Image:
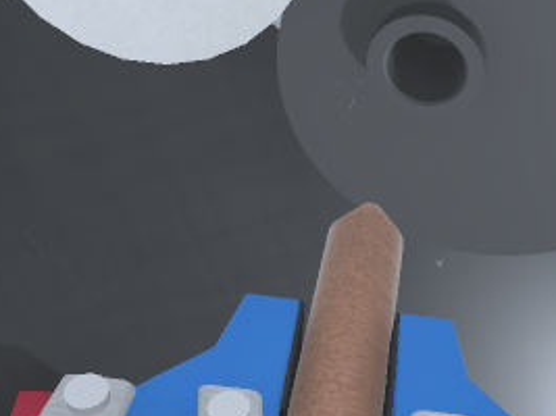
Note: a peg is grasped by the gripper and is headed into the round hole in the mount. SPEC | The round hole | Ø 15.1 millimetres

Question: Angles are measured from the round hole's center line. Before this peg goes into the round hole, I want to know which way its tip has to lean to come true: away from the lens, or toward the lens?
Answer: Toward the lens
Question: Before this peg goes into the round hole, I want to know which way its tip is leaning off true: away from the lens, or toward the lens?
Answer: Away from the lens
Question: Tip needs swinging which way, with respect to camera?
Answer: Toward the camera.
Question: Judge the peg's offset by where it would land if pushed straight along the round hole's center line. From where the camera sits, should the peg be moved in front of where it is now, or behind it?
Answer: in front
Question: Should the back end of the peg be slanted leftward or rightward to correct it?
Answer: It should be slanted leftward.
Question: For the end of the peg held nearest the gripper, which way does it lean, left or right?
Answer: right
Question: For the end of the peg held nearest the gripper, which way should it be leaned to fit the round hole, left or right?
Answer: left
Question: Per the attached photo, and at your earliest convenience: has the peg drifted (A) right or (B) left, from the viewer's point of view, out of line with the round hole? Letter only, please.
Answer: B
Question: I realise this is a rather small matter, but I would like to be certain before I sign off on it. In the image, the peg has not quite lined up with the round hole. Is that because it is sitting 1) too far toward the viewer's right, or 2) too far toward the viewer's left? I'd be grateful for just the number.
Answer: 2
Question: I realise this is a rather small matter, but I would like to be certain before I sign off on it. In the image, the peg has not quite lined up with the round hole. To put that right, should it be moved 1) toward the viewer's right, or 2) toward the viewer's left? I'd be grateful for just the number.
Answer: 1
